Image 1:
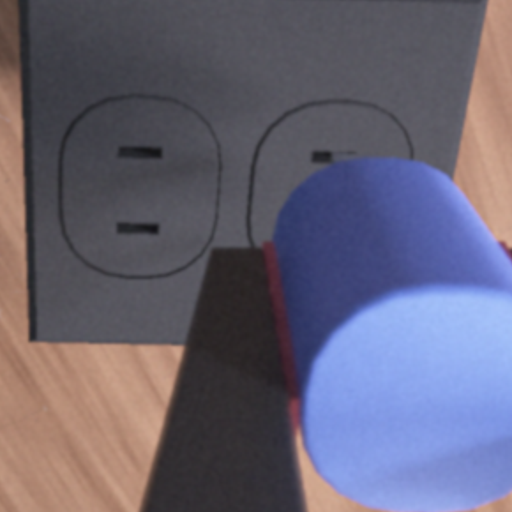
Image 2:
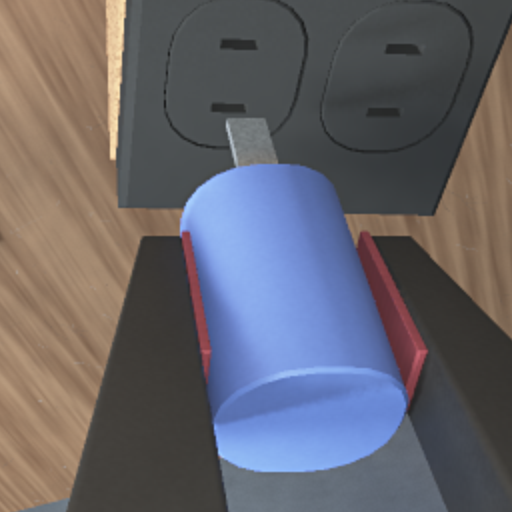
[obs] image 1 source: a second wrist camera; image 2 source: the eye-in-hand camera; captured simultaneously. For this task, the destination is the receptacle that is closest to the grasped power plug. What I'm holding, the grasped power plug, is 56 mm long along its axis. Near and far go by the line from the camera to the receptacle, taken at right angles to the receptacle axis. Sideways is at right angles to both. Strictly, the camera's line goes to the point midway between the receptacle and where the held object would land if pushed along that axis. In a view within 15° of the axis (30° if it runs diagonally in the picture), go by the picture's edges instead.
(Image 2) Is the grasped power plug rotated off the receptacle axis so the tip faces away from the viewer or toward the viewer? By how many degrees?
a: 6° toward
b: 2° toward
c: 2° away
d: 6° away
a

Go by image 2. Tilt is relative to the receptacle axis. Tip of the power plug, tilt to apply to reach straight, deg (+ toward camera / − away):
-6°

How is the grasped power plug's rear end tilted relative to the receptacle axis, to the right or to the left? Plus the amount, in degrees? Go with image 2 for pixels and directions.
Right, 1°

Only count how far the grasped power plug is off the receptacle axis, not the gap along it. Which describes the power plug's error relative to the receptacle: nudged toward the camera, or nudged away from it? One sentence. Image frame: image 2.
It's nudged away from the camera.

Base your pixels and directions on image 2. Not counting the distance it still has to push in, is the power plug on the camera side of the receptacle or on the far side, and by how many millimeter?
On the far side, 5.5 mm.

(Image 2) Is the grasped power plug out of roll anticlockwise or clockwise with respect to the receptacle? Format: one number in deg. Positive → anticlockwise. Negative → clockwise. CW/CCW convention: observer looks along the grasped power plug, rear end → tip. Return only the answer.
2

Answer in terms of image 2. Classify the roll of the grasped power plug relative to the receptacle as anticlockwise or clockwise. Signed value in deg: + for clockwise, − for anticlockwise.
-2
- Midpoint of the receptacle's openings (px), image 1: (328, 195)
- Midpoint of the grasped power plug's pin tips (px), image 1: (350, 201)
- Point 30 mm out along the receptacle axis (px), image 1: (364, 293)
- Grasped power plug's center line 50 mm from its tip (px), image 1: (422, 377)
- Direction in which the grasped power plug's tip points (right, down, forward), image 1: [0.04, -0.44, 0.90]
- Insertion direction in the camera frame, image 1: [-0.01, -0.52, 0.86]
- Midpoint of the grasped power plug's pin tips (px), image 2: (239, 150)
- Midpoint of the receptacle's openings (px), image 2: (234, 77)
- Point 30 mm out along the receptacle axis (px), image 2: (258, 174)
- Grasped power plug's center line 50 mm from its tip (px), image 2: (299, 389)
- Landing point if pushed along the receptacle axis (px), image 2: (229, 105)
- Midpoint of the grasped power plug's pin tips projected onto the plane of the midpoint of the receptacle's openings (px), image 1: (333, 160)
